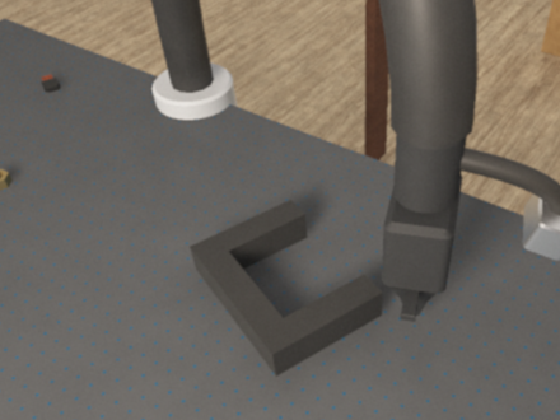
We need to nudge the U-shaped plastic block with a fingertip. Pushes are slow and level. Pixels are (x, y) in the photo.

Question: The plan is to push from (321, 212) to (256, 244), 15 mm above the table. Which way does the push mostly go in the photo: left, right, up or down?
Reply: left

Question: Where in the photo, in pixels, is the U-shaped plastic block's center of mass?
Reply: (272, 286)

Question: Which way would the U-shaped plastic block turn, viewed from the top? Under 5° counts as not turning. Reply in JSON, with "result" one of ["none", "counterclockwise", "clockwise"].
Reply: {"result": "counterclockwise"}
